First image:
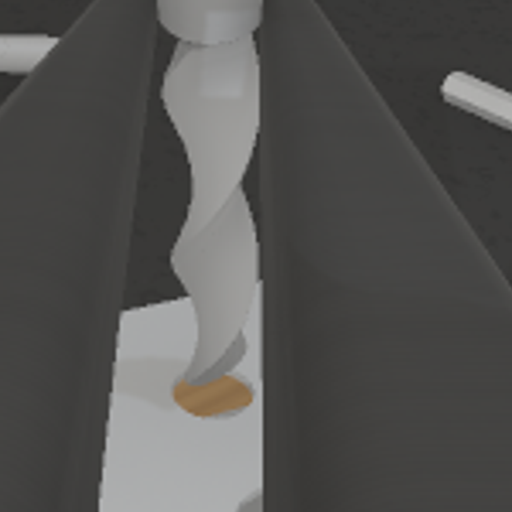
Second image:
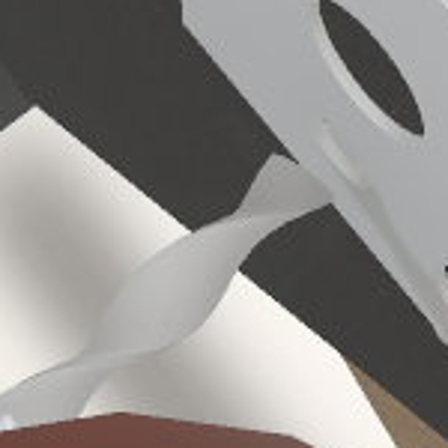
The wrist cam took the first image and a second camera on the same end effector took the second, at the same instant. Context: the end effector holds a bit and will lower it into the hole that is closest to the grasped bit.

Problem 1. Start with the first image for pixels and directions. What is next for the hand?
Swing the bit's rear end 3° right and 13° farther from the camera, pivoting on its leading end. Then slide it straight in.
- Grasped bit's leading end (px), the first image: (216, 361)
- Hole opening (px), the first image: (213, 391)
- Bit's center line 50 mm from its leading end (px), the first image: (211, 89)
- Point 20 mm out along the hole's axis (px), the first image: (220, 279)
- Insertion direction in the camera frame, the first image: [-0.08, 0.89, 0.45]
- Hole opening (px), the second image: (339, 152)
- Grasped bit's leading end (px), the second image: (302, 177)
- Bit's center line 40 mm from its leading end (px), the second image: (78, 379)
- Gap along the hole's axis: 5.7 mm
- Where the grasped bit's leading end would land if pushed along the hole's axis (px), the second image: (339, 151)
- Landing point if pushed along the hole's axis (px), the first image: (214, 391)
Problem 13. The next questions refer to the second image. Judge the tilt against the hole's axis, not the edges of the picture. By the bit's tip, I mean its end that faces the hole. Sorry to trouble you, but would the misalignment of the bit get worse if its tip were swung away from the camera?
Yes
